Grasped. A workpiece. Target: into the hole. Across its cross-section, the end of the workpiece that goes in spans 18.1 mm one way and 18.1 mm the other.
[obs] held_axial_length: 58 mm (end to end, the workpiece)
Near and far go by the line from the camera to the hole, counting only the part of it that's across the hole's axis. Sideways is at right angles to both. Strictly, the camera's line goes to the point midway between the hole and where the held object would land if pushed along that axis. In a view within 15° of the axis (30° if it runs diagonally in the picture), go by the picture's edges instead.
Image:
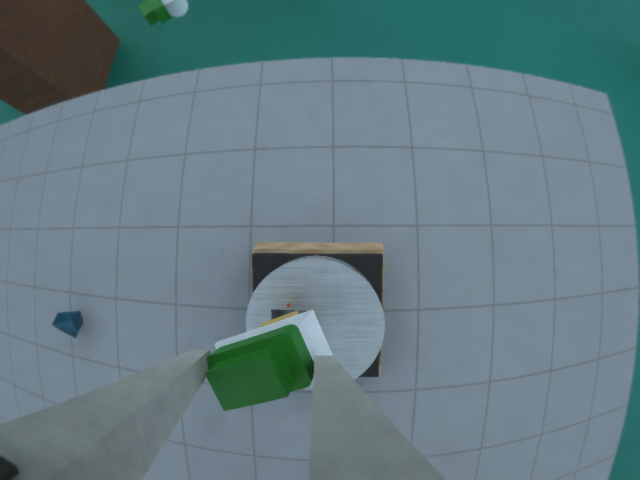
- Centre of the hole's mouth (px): [289, 327]
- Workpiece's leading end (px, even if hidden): [288, 332]
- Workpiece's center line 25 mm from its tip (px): [273, 350]
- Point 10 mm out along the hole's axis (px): [286, 333]
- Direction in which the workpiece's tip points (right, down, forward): [0.16, -0.02, 0.99]
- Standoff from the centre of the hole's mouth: 12.9 mm
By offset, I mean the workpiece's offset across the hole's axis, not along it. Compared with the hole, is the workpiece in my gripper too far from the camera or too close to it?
It's too close to the camera.
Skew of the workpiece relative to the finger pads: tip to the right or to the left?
Right
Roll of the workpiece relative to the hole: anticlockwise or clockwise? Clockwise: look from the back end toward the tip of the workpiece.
Anticlockwise
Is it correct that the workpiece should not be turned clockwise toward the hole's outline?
No
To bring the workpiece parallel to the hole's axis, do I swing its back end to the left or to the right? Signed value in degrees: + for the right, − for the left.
5
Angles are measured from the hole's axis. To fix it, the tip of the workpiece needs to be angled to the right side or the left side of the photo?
It needs to be angled to the left side.
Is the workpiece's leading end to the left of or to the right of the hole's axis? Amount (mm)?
0.6 mm right
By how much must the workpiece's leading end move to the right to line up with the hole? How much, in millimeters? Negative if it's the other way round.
-0.6
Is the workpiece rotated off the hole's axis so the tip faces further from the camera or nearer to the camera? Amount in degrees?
3 deg nearer
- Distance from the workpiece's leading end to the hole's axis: 1.9 mm
